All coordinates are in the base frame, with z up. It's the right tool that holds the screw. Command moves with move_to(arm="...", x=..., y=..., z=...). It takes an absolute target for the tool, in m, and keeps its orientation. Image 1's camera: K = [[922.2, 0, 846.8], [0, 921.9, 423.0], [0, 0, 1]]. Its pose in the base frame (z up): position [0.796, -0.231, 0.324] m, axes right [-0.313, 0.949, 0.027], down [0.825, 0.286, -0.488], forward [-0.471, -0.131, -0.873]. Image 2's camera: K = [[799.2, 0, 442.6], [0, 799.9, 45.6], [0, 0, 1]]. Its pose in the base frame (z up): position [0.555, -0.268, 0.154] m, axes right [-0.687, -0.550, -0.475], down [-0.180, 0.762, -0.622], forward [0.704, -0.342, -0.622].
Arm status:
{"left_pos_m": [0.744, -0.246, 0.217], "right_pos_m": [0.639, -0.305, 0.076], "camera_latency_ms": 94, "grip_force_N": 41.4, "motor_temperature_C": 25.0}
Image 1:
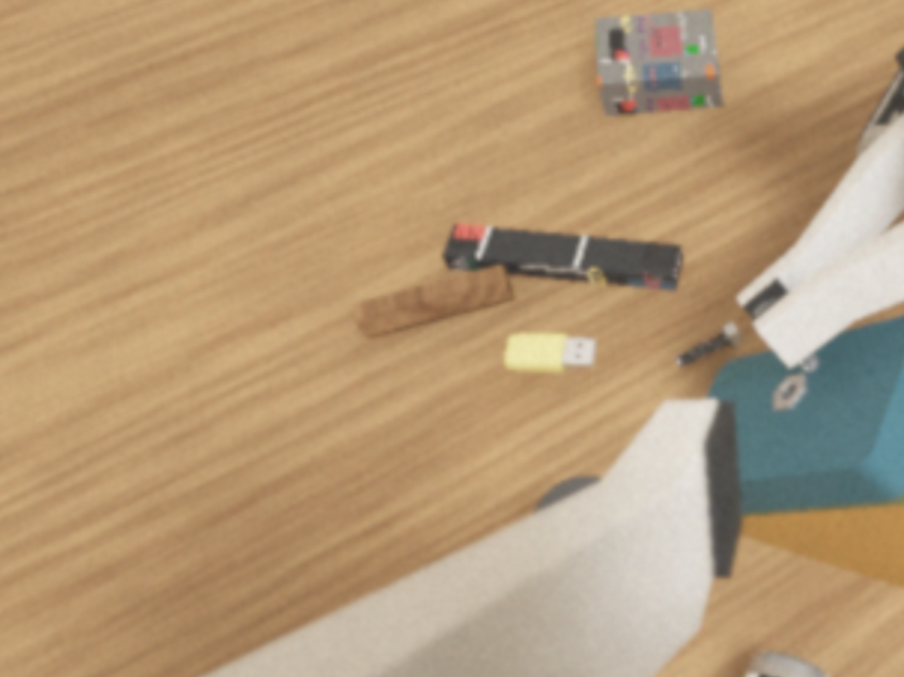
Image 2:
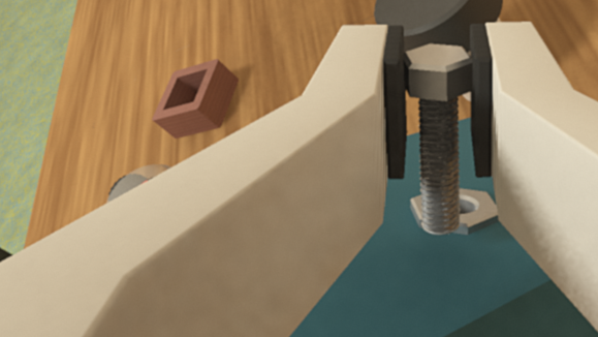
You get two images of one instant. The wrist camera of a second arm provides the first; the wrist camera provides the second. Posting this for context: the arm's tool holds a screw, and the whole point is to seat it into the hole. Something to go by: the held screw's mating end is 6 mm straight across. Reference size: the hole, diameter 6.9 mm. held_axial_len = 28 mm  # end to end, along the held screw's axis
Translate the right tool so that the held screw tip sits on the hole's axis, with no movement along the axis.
move_to(arm="right", x=0.646, y=-0.313, z=0.069)
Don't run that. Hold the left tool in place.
move_to(arm="left", x=0.744, y=-0.246, z=0.217)
